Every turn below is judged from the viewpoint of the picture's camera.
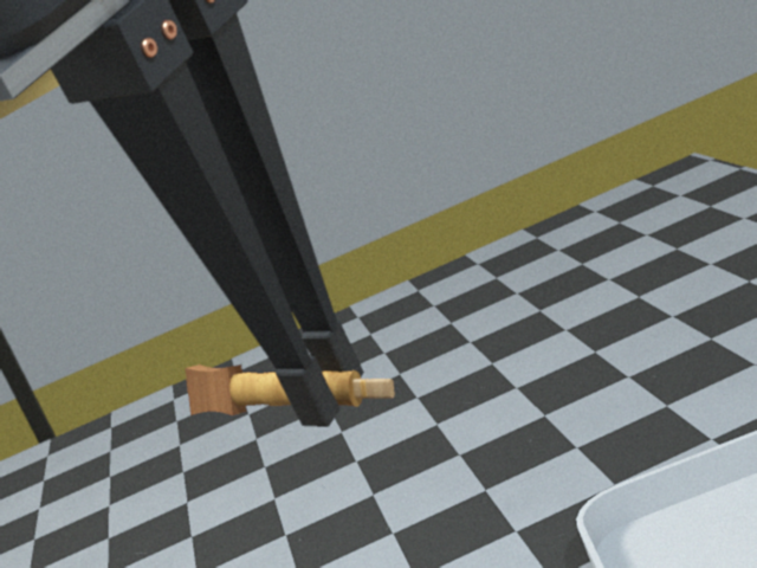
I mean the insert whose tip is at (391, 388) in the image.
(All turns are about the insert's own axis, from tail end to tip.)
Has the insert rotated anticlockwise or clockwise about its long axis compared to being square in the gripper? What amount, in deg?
clockwise, 31.8°

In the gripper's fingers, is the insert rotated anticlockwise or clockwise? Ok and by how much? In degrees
clockwise, 31.8°
